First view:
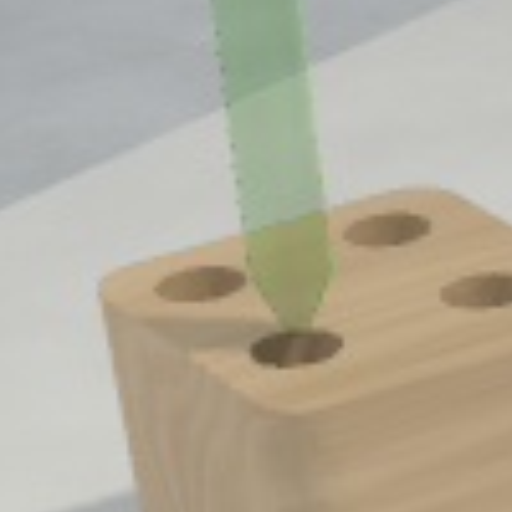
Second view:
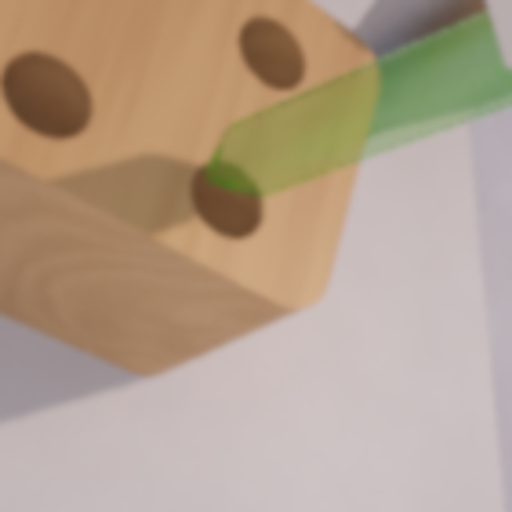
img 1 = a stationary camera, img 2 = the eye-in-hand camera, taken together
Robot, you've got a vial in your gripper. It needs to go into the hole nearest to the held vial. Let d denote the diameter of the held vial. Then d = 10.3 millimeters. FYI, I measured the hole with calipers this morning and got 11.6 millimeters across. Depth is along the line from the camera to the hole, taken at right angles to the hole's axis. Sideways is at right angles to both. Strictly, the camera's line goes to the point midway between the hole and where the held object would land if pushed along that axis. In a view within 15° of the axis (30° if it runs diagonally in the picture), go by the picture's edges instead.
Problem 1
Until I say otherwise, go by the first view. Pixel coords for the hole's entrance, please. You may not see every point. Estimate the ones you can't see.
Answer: [296, 348]
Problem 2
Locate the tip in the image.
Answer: [298, 332]
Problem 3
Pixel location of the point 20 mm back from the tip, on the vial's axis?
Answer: [280, 191]
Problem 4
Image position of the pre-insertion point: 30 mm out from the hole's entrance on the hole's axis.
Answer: [257, 119]
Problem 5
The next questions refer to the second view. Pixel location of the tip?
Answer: [212, 174]
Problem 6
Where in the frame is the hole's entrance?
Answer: [228, 199]
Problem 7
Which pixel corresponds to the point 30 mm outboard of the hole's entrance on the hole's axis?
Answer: [348, 123]
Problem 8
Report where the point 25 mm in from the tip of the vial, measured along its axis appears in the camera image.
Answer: [329, 127]
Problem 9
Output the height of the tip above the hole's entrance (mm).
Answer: 0.3
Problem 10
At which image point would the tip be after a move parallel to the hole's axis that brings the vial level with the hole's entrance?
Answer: [211, 175]
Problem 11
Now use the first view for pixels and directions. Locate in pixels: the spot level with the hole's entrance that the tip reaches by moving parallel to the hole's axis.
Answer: [298, 335]
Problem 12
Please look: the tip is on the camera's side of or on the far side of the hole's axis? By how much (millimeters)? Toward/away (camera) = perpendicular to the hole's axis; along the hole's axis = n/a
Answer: 3.9 mm to the far side
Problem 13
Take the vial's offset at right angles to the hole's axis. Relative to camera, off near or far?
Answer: Far
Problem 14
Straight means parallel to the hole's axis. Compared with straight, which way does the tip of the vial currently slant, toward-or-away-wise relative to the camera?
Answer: Away from the camera
